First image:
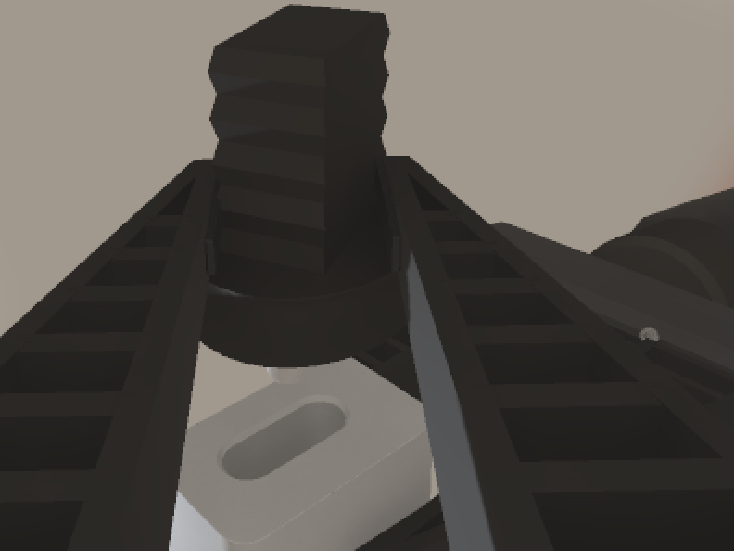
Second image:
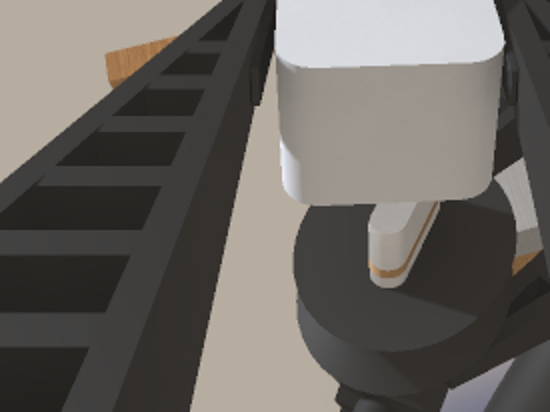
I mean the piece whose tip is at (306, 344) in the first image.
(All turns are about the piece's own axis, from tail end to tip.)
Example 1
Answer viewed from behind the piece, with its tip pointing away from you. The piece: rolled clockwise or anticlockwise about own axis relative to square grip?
clockwise
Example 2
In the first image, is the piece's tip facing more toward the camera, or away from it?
away
